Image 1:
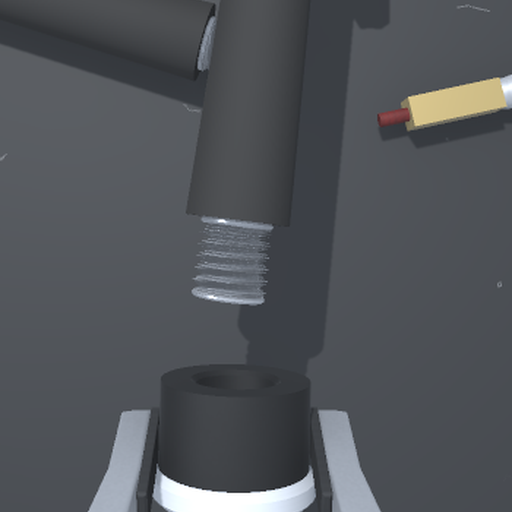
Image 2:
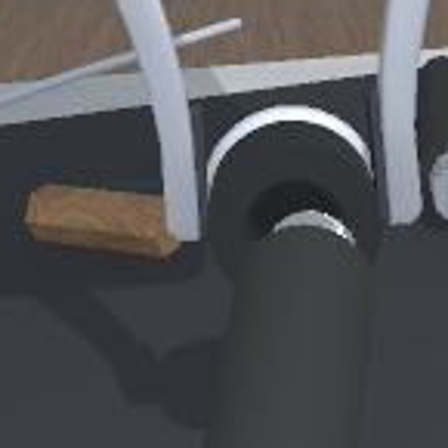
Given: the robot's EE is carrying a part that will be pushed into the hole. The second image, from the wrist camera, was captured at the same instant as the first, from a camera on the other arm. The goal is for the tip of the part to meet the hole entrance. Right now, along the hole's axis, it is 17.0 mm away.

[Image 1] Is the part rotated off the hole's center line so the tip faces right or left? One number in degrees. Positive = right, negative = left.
-6

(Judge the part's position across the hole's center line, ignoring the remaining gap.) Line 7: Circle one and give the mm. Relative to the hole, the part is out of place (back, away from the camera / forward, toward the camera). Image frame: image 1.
Forward, toward the camera, 1.9 mm

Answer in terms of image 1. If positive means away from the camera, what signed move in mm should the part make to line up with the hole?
+1.9 mm

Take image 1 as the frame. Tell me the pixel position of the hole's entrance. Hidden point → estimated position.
[235, 378]

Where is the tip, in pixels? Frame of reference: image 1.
[227, 298]

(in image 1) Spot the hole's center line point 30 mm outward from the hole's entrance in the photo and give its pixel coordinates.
[239, 237]

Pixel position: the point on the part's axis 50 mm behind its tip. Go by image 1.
[257, 66]

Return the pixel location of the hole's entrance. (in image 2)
[295, 230]

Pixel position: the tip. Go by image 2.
[310, 253]

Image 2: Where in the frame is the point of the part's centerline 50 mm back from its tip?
[291, 382]

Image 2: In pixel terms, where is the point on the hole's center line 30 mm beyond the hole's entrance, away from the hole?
[302, 293]

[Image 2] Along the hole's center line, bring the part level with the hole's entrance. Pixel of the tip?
[306, 219]

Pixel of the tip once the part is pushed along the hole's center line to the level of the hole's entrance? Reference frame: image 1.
[225, 380]
